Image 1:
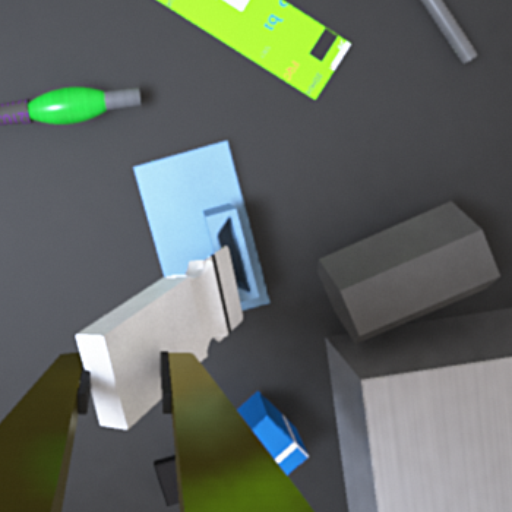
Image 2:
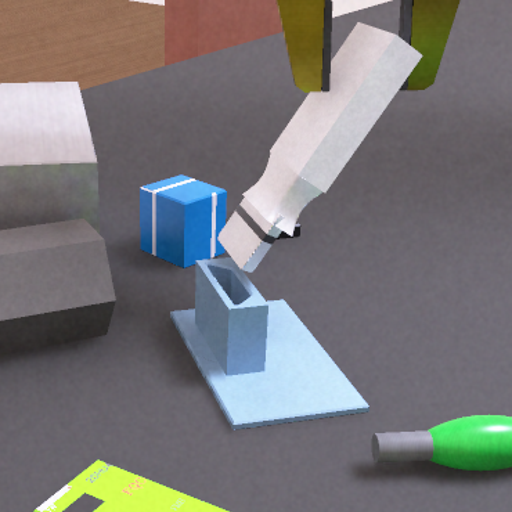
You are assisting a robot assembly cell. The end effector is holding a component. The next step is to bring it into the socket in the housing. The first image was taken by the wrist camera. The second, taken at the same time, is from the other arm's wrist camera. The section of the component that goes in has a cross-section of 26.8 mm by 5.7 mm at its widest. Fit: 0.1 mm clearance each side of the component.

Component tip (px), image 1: x=228, y=282
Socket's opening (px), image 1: x=232, y=257
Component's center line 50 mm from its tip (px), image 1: x=144, y=348
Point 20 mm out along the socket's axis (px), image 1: x=240, y=269
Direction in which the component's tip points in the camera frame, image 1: [0.57, -0.30, 0.77]
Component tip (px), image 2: x=236, y=257
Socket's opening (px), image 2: x=230, y=281
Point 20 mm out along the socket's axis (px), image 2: x=233, y=210
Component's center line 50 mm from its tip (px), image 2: x=345, y=101
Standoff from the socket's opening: 3.5 mm
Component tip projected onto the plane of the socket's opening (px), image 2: x=235, y=269
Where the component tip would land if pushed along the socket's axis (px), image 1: x=227, y=280
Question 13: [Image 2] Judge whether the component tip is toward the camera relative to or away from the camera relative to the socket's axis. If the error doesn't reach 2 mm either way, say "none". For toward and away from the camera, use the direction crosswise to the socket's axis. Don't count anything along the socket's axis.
Away
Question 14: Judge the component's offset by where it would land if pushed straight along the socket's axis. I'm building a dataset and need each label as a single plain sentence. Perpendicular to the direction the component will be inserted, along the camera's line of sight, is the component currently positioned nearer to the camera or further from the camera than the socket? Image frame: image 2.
It is positioned further from the camera.
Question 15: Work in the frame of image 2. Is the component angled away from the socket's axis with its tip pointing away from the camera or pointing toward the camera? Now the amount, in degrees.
Toward, 14°
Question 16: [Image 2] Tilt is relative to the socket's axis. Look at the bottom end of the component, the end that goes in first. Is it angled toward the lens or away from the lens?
toward
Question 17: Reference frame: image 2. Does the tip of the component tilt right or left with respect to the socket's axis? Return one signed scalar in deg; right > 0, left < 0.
-32
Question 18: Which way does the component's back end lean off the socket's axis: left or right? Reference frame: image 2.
Right
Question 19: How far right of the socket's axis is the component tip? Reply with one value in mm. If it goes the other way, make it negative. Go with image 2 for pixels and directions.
1.2
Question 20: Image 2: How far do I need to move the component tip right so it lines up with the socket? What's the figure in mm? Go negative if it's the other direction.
-1.2
